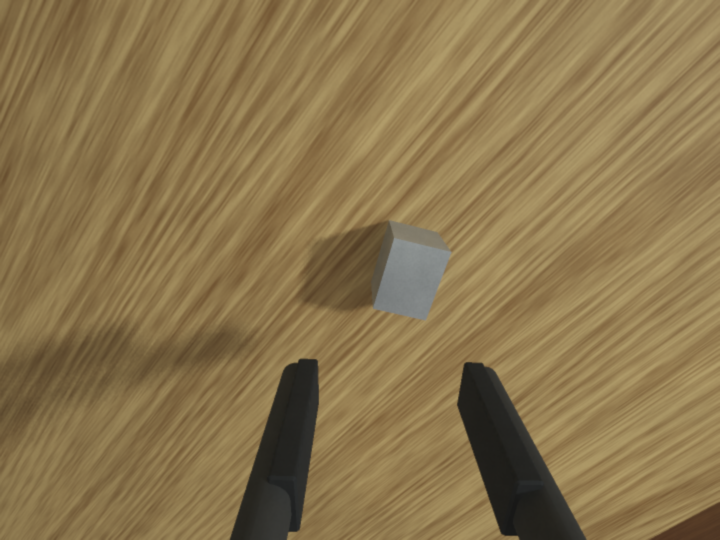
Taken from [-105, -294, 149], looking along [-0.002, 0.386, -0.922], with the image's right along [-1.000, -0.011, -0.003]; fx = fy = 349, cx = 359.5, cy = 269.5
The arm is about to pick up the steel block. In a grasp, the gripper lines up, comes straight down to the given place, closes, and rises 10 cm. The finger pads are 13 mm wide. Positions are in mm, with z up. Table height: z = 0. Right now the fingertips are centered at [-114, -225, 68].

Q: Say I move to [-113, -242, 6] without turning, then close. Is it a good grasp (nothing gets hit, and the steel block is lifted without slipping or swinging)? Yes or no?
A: No

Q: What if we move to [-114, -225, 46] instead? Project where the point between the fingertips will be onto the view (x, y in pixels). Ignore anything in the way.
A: [384, 338]
